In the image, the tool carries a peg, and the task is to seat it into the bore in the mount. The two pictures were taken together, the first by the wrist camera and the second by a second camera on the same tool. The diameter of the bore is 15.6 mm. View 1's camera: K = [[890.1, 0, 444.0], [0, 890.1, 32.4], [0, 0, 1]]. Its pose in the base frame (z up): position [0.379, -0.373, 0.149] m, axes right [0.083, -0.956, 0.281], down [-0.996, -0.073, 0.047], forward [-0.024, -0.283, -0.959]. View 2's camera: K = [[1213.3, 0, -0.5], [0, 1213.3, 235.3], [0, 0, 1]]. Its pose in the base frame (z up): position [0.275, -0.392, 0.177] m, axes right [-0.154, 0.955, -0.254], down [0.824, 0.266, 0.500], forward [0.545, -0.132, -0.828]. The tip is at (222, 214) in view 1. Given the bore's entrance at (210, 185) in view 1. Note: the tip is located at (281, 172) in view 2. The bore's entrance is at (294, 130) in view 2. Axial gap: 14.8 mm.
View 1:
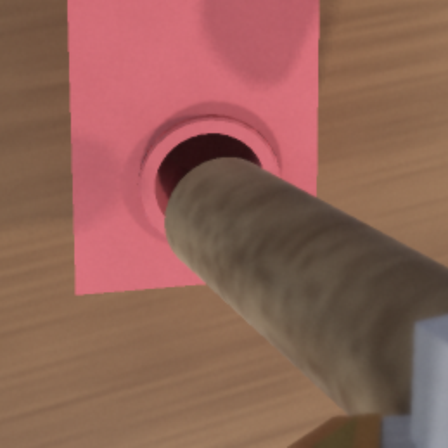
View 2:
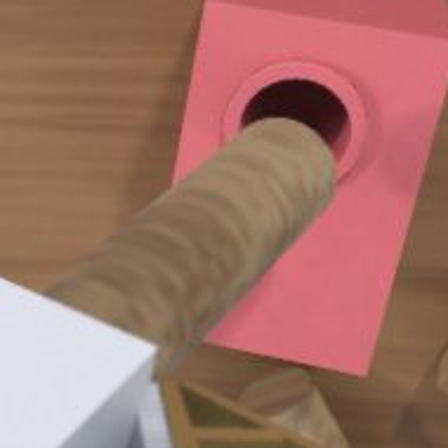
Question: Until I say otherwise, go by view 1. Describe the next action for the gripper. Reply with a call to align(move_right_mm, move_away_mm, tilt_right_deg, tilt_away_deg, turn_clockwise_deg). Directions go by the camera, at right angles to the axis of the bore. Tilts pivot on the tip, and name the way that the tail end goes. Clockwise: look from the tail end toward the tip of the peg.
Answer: align(-1.1, 0.6, -18, 1, 0)

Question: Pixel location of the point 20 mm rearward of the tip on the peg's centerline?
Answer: (286, 259)

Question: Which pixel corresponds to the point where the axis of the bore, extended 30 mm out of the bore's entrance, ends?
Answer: (218, 266)

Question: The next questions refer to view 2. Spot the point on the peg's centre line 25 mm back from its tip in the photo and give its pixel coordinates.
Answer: (203, 243)

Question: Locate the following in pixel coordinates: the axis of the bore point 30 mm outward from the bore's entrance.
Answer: (286, 214)

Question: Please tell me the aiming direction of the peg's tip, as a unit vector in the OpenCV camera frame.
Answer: [0.54, -0.37, 0.76]

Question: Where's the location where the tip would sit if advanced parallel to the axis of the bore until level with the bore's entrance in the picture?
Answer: (285, 134)

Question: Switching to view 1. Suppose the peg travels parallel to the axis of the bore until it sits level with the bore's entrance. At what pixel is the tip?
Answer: (218, 179)
